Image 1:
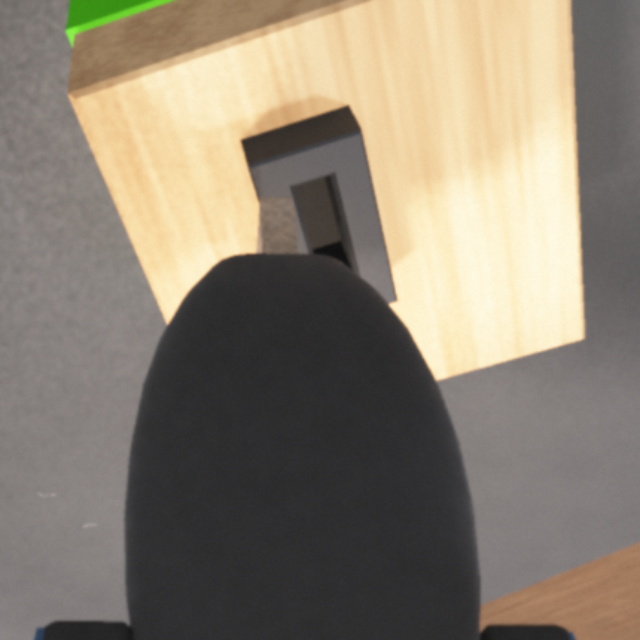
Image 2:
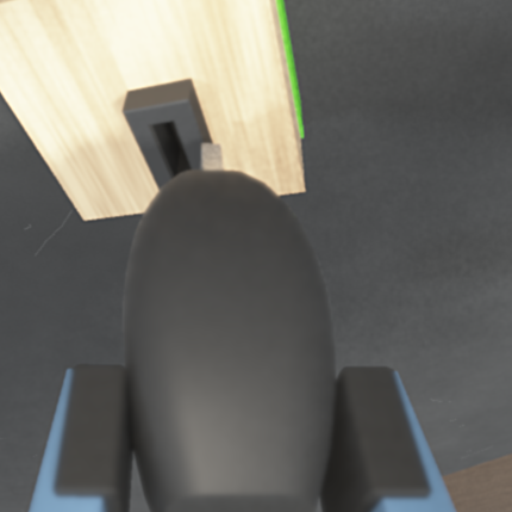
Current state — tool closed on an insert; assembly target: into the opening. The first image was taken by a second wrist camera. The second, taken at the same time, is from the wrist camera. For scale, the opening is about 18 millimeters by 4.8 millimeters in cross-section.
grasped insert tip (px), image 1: (271, 246)
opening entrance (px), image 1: (328, 239)
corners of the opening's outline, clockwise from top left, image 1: (295, 188), (331, 177), (358, 286), (325, 295)
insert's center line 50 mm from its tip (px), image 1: (292, 612)
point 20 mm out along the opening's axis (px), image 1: (360, 328)
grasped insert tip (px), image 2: (209, 174)
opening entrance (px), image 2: (174, 154)
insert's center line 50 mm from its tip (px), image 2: (223, 367)
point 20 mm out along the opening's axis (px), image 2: (164, 221)
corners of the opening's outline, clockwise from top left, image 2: (151, 126), (172, 122), (194, 180), (175, 182)
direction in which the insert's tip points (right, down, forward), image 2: [0.00, -0.61, 0.79]
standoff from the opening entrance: 3.9 mm
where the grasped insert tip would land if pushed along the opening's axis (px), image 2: (210, 162)
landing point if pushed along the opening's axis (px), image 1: (267, 231)
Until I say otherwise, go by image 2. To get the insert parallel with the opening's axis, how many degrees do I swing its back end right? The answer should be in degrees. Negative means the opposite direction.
-5
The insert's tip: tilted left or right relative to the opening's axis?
left
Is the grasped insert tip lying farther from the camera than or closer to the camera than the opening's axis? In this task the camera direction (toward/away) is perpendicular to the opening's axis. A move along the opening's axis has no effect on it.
farther
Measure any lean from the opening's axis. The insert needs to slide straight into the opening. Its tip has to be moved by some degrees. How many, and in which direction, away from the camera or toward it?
10 degrees, toward the camera.
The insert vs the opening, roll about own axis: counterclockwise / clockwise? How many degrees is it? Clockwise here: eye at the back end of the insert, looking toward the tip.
clockwise, 17°
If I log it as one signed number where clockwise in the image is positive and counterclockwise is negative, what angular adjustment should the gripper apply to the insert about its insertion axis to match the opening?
-17°
